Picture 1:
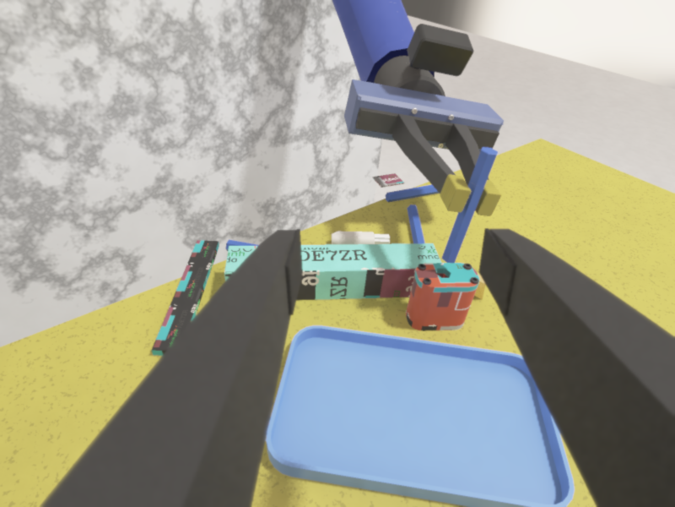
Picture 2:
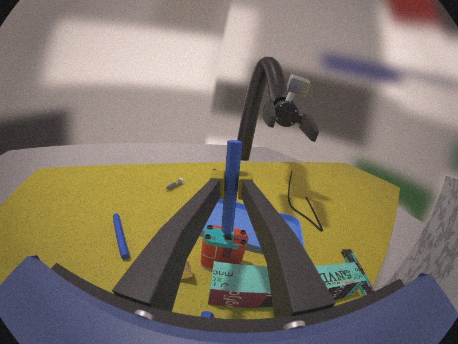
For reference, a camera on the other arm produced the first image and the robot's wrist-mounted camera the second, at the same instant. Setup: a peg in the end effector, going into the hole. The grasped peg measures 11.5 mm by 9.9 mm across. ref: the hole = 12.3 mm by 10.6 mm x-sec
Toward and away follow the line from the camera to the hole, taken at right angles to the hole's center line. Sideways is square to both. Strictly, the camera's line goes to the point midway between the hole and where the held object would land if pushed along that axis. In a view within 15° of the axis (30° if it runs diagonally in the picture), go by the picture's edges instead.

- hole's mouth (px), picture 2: (228, 236)
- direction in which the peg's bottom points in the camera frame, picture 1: [-0.14, 0.79, 0.60]
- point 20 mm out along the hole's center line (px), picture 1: (449, 252)

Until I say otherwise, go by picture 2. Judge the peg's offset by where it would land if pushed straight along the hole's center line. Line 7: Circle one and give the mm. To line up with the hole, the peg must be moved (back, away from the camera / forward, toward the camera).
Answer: Back, away from the camera, 4.3 mm

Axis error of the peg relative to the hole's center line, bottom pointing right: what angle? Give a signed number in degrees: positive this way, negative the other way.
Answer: +5

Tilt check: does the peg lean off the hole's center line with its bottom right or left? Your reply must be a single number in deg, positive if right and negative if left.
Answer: +5
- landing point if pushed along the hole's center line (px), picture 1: (445, 269)
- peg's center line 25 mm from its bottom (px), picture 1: (459, 231)
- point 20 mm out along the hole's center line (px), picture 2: (231, 221)
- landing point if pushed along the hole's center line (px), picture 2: (225, 238)

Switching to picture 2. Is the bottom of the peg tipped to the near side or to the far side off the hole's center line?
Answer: far side

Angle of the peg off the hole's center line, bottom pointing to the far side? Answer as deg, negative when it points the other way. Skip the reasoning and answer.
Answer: +2
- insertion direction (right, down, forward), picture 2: [-0.16, 0.93, 0.32]
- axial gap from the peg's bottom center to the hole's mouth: 10.2 mm
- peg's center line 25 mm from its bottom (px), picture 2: (229, 210)
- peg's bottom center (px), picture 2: (227, 231)
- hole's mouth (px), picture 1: (443, 273)
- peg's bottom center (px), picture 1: (448, 259)
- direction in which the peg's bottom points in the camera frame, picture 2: [-0.07, 0.93, 0.35]

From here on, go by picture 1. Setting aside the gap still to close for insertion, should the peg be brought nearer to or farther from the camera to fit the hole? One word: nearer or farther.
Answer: nearer

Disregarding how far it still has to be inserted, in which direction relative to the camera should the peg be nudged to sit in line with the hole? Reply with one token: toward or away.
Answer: toward

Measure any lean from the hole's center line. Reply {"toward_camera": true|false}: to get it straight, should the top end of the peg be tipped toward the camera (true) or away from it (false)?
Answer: {"toward_camera": true}
